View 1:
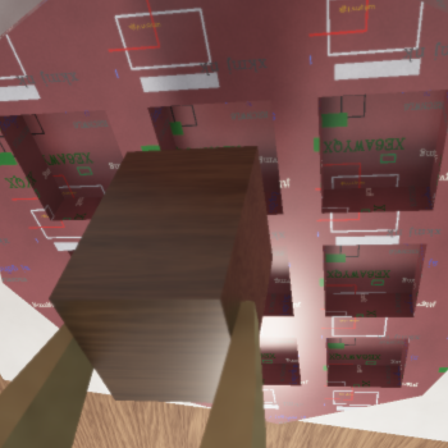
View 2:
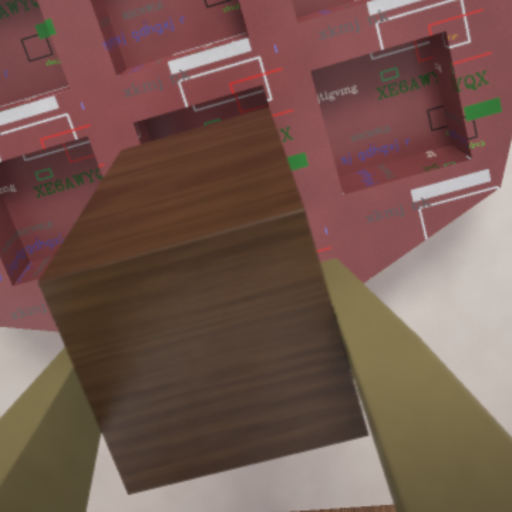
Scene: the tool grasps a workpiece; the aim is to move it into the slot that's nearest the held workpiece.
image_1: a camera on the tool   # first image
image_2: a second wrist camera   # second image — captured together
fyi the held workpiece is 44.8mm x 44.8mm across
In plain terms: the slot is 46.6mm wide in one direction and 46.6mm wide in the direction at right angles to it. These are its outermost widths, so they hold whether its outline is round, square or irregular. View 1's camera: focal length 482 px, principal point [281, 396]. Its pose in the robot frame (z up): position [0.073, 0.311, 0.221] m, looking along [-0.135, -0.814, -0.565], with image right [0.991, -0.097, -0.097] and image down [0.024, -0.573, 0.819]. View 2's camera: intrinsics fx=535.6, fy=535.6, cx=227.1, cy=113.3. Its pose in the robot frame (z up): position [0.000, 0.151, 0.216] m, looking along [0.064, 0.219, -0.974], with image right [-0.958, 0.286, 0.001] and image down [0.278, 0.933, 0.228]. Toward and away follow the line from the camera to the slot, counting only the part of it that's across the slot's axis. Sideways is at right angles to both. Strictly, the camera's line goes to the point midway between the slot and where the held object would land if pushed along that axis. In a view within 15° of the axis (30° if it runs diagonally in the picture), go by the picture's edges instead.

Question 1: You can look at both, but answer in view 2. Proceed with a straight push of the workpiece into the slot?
Yes. It's lined up and straight, so push it straight in.
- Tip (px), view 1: [206, 208]
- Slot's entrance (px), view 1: [220, 165]
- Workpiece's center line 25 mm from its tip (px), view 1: [192, 252]
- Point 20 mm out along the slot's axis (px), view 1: [212, 194]
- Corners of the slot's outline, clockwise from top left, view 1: [147, 107], [271, 99], [283, 214], [180, 217]
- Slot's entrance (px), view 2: [217, 165]
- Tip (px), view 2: [216, 198]
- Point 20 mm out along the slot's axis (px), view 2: [216, 186]
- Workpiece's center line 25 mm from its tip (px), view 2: [215, 236]
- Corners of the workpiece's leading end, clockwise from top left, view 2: [121, 149], [269, 106], [308, 244], [168, 282]
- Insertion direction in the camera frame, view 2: [0.00, -0.23, 0.97]
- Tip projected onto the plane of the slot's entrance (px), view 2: [218, 165]
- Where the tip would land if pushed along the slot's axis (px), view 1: [219, 164]
